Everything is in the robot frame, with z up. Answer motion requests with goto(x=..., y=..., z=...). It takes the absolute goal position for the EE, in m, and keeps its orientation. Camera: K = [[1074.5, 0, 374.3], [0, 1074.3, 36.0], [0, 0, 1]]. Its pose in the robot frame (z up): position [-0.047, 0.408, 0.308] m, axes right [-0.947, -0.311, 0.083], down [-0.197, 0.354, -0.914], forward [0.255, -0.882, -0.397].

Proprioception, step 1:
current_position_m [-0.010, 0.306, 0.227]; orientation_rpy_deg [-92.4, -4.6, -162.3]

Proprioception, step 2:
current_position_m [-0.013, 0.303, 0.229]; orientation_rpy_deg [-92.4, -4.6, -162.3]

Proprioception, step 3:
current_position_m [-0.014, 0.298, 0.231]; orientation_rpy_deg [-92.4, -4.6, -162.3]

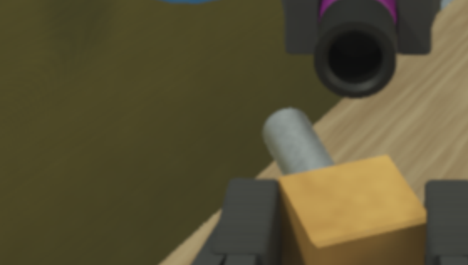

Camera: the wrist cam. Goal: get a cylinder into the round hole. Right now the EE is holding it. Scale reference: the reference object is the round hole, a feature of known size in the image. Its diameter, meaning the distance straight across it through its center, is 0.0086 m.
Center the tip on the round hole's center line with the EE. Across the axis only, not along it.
goto(x=-0.023, y=0.295, z=0.237)
